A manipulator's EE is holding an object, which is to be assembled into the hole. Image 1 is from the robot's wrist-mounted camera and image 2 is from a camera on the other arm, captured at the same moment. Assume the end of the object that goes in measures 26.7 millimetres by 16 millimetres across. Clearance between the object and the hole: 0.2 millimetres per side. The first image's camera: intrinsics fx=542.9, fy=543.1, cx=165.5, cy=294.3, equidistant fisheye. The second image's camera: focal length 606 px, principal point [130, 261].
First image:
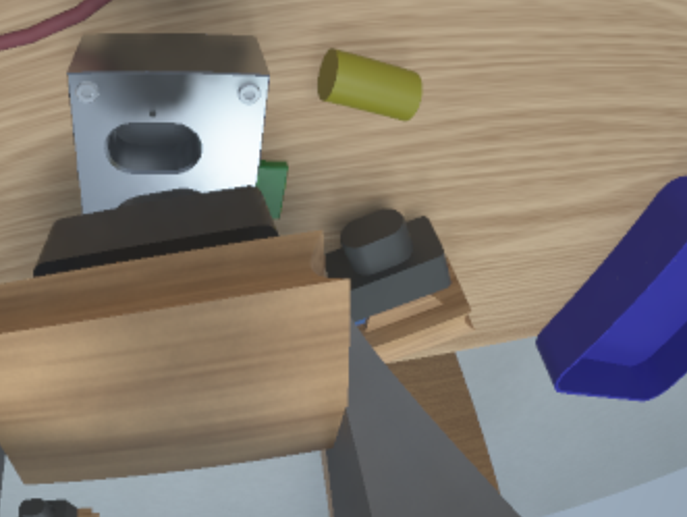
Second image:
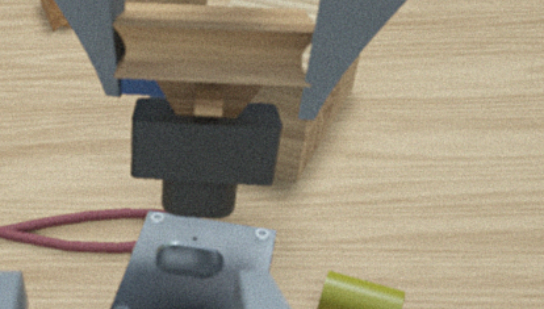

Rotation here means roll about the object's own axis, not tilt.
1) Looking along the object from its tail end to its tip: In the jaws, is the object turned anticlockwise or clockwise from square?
Anticlockwise
